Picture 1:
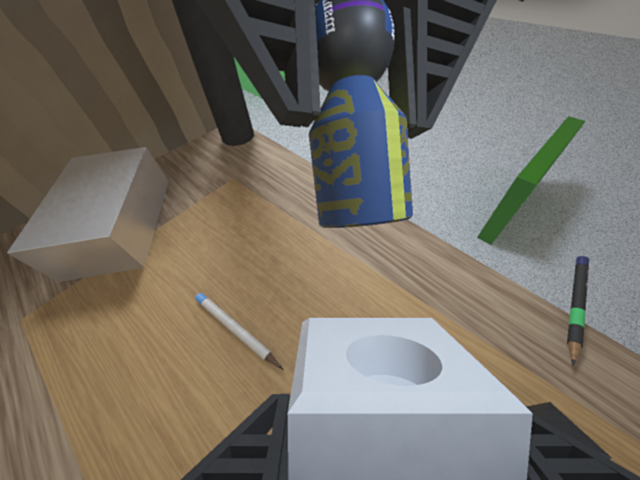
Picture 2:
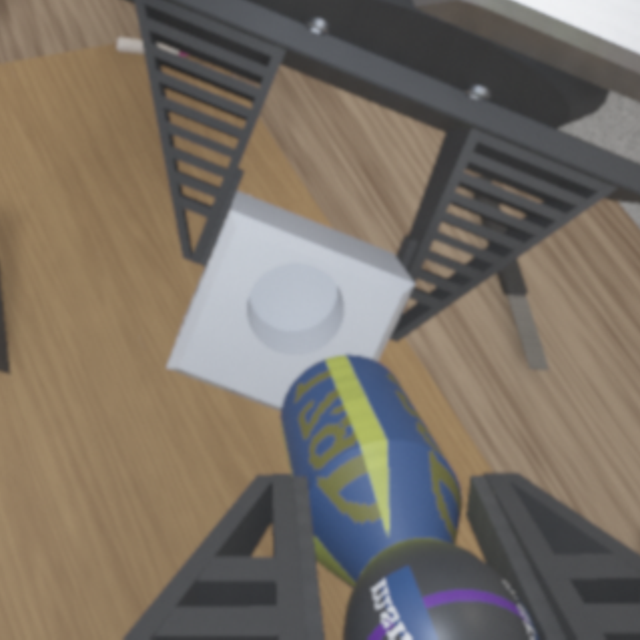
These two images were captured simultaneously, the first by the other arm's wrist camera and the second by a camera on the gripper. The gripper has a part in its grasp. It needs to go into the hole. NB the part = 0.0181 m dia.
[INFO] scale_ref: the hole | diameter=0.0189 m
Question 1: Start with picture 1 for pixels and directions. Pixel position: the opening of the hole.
(391, 356)

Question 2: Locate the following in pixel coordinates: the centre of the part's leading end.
(364, 222)

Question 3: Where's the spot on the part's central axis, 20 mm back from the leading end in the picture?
(354, 116)

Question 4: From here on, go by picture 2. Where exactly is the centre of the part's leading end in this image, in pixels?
(342, 411)

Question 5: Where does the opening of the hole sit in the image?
(295, 309)

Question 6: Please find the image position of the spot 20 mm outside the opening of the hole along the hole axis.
(302, 365)

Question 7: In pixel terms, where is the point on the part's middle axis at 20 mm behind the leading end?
(390, 531)

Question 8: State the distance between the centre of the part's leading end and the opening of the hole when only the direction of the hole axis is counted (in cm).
2.75

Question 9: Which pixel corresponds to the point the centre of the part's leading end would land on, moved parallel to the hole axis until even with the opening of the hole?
(322, 323)

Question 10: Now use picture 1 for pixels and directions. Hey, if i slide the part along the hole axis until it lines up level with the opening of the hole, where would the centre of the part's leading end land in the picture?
(362, 354)

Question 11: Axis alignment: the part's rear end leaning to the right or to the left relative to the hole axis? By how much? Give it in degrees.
6.1° left

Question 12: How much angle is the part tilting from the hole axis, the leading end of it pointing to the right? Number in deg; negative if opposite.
+6.1

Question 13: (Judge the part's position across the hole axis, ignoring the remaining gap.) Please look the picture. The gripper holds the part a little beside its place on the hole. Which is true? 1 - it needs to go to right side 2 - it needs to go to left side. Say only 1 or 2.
1

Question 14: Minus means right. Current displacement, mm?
5.9 mm

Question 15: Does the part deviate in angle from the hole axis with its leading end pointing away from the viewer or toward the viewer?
away
